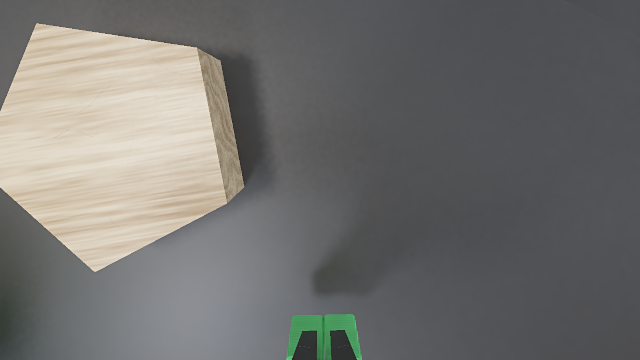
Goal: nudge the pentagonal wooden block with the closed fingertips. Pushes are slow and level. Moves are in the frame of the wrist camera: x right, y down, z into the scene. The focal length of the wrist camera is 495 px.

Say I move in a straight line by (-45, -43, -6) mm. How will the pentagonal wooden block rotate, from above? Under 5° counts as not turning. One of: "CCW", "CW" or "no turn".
no turn

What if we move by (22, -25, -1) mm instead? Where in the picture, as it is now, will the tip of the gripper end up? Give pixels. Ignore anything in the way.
(398, 243)
